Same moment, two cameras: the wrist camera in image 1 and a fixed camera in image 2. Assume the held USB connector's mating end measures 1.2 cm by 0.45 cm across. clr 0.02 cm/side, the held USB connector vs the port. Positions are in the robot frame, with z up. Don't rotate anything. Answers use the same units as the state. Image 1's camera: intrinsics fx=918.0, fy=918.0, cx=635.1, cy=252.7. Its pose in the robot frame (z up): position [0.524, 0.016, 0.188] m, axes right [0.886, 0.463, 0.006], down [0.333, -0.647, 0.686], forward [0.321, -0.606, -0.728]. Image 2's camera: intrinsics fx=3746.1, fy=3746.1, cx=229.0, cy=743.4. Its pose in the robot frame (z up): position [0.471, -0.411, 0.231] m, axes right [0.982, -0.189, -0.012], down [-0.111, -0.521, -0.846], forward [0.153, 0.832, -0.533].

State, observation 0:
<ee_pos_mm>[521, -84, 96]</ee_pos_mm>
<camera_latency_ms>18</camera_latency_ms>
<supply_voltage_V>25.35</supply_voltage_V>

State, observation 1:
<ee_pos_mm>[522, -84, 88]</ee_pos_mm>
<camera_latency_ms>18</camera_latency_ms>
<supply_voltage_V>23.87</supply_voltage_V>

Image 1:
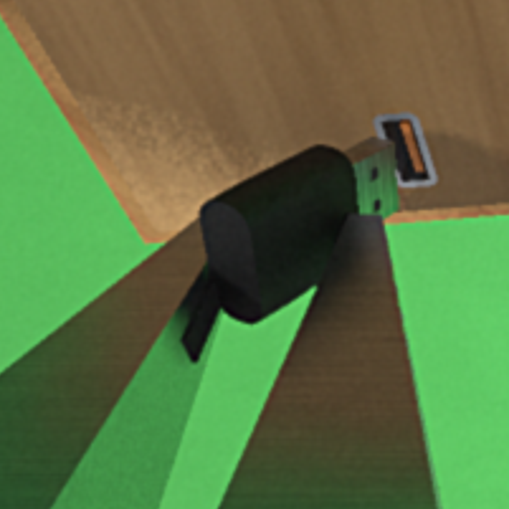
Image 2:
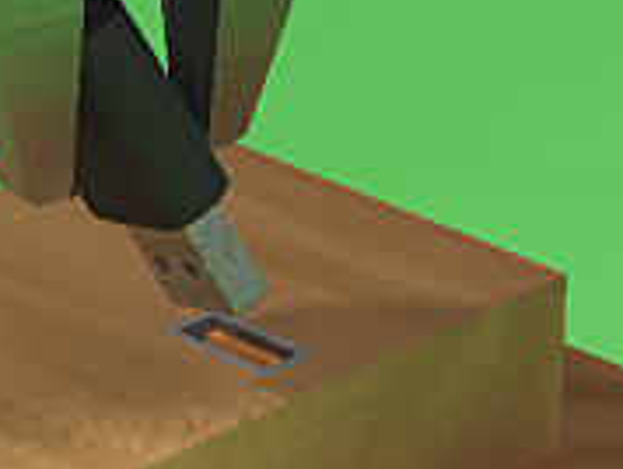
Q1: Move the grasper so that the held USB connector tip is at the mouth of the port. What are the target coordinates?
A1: [524, -83, 82]

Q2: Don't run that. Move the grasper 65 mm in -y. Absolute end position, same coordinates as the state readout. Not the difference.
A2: [522, -149, 88]

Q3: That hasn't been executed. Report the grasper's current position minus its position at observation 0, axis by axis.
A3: [1, 0, -8]
